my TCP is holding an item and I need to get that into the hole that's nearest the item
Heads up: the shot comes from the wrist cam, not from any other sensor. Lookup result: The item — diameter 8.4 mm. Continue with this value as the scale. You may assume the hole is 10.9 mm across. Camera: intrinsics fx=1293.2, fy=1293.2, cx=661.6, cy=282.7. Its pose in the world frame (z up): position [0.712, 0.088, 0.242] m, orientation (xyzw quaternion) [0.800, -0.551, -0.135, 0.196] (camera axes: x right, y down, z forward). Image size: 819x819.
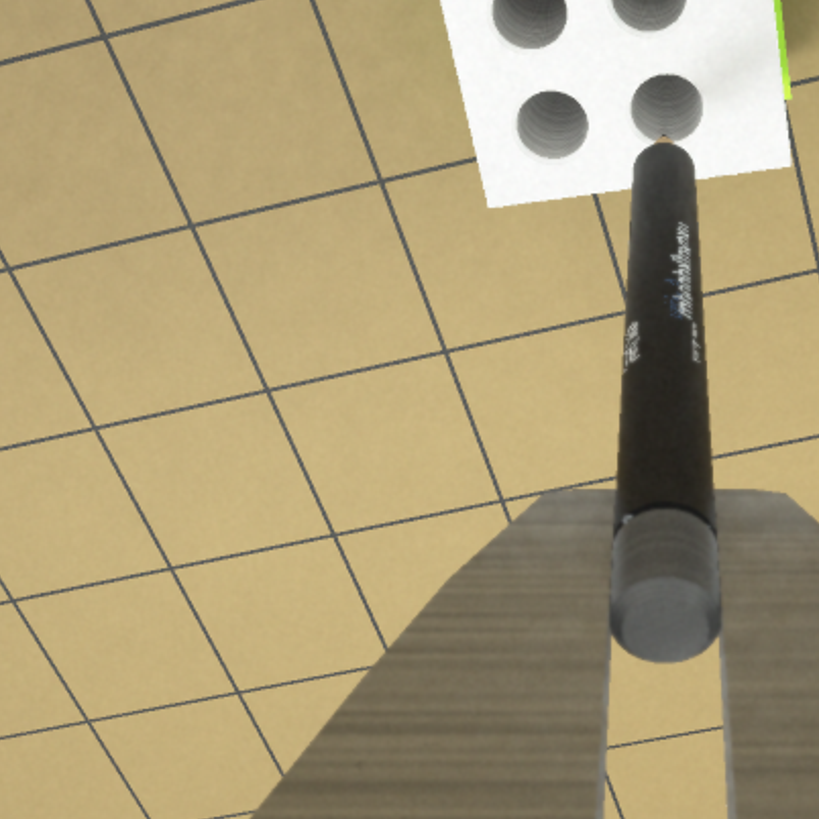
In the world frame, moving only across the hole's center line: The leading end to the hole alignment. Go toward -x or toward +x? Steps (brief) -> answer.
Move to the right ≈ 0.5 mm, along [0.36, -0.93, 0.00]
Move further from the camera ≈ -0.9 mm, along [-0.93, -0.36, 0.00]
x: 0.5 × 0.36 + -0.9 × -0.93 = 1.0 mm
=> +x

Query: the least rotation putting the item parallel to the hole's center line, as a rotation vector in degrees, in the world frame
[0, 0, 0]

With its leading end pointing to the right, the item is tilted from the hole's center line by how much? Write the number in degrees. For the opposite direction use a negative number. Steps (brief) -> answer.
Leading end at (663, 136)
50 mm back along its center line: (664, 303)
If it were straight, that would be at (664, 303)
The difference has a component of 0.1 px to the left
At about 9.18 px/mm, that's 0.1 / 9.18 = 0.0 mm
Its tail end leans asin(0.0 / 50) = 0° that way
=> 0

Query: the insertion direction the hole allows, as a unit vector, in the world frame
[0.00, 0.00, -1.00]

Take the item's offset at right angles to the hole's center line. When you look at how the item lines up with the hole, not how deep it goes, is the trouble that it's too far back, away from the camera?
Yes
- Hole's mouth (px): (666, 110)
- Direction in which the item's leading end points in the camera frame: [0.00, -0.46, 0.89]
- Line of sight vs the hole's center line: 20 degrees
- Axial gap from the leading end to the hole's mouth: 8.4 mm
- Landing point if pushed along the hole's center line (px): (663, 116)
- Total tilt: 0 degrees
